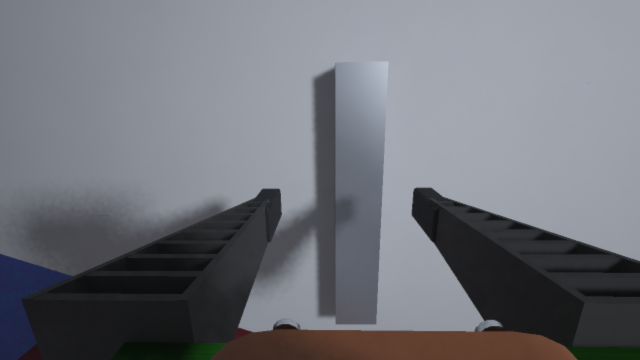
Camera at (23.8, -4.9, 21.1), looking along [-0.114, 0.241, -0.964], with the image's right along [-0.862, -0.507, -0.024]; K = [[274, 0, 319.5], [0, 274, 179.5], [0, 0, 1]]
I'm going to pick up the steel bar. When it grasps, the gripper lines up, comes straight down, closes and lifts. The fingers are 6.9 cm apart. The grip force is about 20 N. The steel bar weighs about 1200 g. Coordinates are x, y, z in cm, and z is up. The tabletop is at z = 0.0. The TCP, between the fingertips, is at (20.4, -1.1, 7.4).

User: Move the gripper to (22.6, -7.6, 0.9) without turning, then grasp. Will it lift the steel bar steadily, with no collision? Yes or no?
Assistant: No
